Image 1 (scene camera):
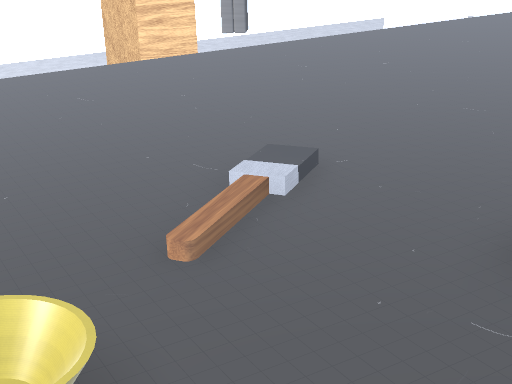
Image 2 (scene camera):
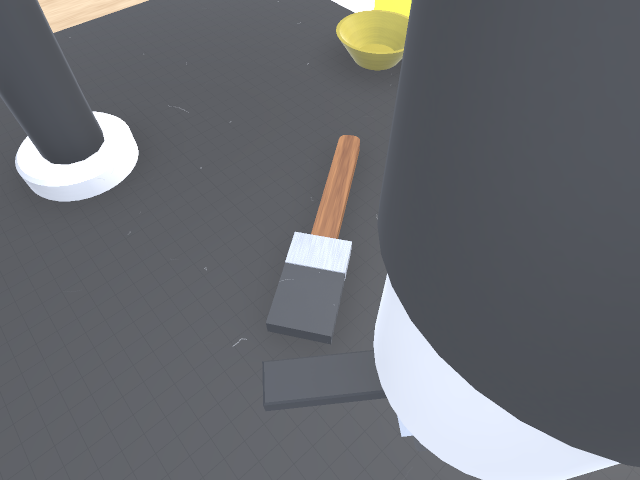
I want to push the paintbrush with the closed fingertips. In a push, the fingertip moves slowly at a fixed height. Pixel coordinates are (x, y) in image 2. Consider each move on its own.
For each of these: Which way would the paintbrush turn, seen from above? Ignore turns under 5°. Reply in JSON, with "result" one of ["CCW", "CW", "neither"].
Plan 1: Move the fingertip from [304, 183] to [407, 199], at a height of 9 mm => {"result": "CW"}
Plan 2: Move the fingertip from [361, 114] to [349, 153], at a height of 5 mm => {"result": "neither"}
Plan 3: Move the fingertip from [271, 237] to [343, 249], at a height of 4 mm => {"result": "CCW"}
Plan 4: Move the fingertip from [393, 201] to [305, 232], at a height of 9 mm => {"result": "CCW"}
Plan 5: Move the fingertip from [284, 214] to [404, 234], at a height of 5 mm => {"result": "CW"}
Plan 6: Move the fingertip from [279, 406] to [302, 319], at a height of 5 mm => {"result": "neither"}
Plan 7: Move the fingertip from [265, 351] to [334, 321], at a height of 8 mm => {"result": "CCW"}
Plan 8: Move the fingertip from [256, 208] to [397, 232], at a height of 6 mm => {"result": "CW"}
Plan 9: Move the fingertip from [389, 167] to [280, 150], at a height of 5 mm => {"result": "CCW"}
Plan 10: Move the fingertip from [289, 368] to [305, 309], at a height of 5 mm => {"result": "neither"}
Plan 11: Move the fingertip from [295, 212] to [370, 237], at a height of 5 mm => {"result": "CW"}
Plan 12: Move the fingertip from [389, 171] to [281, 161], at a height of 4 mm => {"result": "CCW"}
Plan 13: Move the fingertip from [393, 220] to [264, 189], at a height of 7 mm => {"result": "CCW"}
